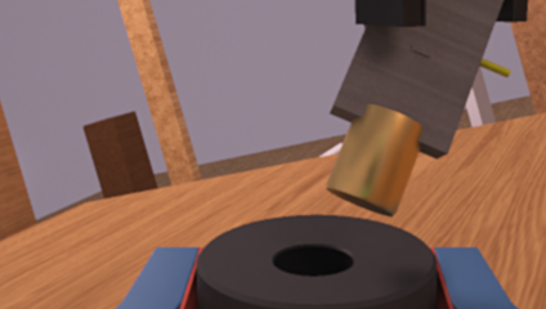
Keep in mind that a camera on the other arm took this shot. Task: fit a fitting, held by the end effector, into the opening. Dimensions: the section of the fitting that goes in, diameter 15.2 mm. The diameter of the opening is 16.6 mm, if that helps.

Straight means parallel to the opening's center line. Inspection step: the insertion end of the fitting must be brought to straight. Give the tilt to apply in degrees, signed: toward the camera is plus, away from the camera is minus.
-24°
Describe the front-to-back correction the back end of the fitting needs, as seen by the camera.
Leaning toward the camera
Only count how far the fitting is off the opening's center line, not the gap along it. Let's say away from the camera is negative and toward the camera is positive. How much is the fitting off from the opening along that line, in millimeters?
+3.0 mm
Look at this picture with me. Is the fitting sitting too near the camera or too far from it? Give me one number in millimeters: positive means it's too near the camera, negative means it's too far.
+3.0 mm
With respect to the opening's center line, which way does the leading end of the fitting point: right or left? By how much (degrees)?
Left, 22°
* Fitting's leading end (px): (359, 202)
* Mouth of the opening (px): (313, 259)
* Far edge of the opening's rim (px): (314, 244)
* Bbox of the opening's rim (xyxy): [273, 244, 353, 275]
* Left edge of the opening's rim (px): (273, 258)
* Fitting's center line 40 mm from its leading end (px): (427, 29)
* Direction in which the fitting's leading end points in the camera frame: [-0.38, 0.88, -0.27]
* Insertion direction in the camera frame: [0.00, 0.99, 0.10]
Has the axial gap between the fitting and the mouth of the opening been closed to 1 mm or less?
No
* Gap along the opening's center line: 13.1 mm
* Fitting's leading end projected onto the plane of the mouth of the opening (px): (359, 265)
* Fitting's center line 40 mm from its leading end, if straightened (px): (360, 2)
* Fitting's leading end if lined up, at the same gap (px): (313, 197)
